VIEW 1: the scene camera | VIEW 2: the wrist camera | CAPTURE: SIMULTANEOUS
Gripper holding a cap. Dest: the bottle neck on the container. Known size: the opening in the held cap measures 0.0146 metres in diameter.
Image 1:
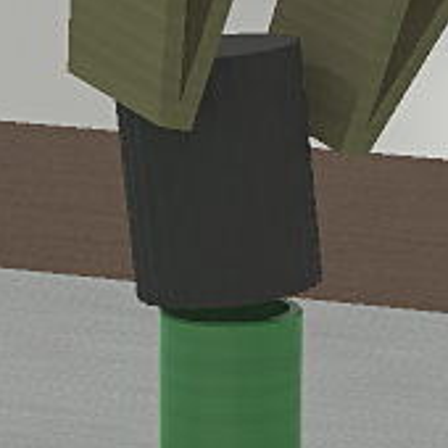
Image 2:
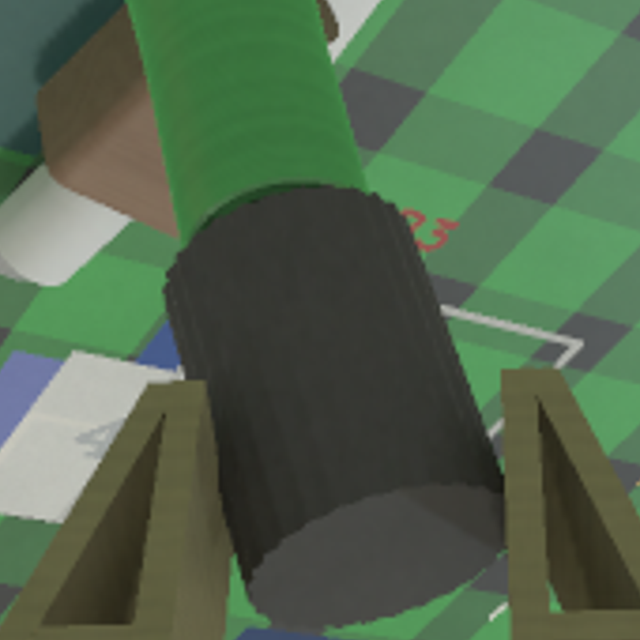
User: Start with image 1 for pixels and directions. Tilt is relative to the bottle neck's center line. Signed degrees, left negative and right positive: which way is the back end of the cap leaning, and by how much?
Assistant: -6°
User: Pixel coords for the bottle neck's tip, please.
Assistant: [231, 307]
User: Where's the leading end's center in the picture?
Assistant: [230, 287]
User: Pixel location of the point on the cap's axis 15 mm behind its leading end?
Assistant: [214, 135]
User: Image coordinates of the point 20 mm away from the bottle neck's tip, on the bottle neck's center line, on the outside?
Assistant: [232, 104]
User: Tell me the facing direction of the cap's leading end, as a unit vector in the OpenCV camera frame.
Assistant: [0.08, 0.98, 0.20]
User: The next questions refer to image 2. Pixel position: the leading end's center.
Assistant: [288, 268]
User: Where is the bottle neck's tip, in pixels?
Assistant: [282, 247]
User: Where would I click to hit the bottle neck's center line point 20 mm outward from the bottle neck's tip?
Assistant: [338, 478]
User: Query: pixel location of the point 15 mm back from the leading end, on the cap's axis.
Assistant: [347, 447]
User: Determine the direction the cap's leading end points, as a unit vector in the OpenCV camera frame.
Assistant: [-0.28, -0.80, 0.52]
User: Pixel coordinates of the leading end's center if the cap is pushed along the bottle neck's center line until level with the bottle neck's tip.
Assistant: [283, 247]
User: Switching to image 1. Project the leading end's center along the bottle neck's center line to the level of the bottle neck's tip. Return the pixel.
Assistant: [230, 307]
